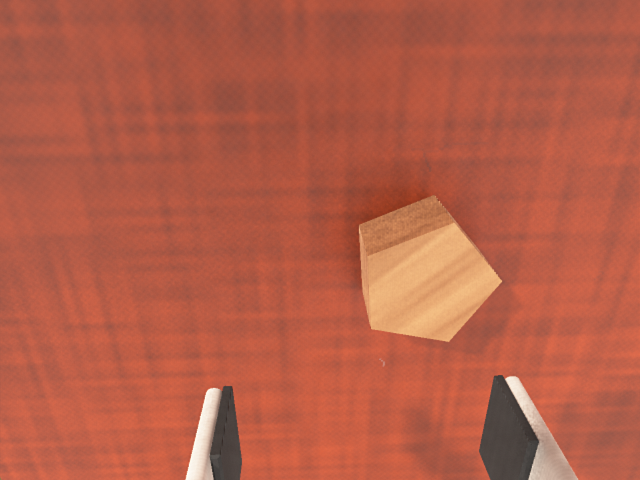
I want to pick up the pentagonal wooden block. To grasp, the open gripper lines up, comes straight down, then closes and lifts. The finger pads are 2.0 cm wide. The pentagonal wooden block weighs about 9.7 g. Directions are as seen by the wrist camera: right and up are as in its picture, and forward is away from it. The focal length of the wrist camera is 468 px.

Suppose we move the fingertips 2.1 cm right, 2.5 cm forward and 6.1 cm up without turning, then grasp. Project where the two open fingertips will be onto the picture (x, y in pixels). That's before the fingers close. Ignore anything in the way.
(341, 135) and (534, 131)

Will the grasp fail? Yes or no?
Yes

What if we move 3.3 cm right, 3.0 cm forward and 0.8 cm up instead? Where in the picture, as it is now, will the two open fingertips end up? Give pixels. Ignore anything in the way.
(386, 346) and (571, 339)

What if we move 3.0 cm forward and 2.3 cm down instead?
(258, 466) and (443, 458)

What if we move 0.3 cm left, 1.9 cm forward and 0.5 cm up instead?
(240, 370) and (445, 362)

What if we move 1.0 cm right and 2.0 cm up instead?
(292, 320) and (538, 311)

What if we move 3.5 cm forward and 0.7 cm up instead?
(260, 346) and (439, 339)

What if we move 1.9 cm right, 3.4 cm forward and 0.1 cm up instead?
(333, 371) and (512, 364)
